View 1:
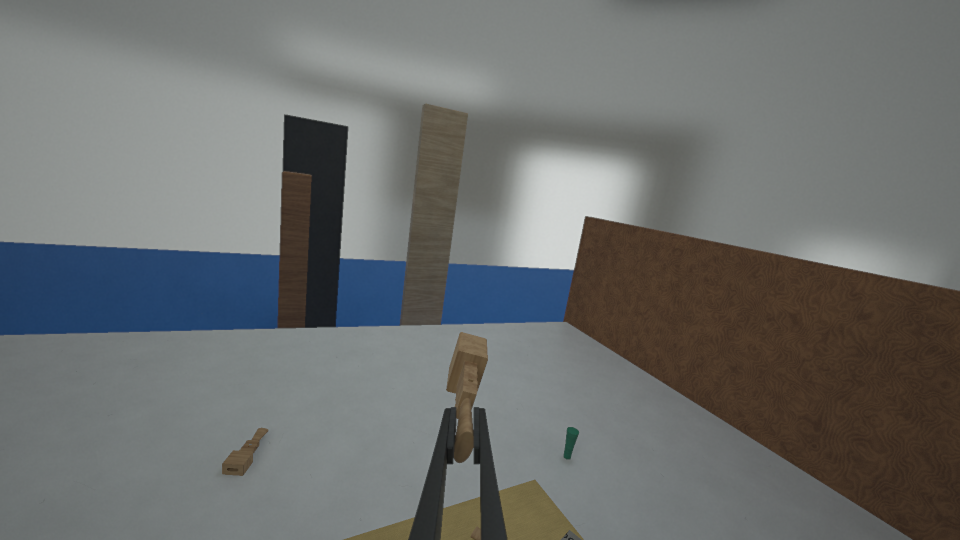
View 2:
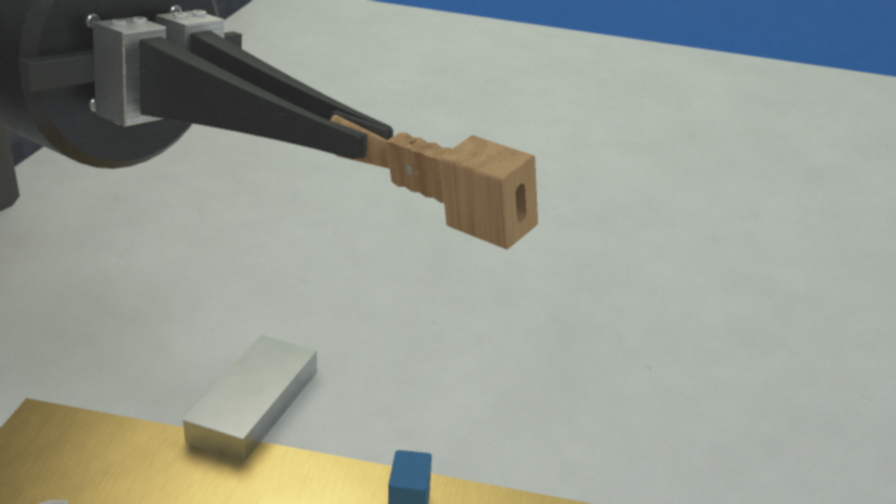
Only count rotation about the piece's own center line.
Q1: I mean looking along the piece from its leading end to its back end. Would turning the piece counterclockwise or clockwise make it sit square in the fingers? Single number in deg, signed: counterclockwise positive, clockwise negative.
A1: -16
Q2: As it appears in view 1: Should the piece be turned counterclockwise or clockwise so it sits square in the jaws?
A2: Counterclockwise
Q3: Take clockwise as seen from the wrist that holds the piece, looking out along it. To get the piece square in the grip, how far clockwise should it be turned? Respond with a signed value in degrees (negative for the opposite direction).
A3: -16
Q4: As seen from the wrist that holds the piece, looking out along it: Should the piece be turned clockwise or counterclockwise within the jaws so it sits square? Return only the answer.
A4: Counterclockwise
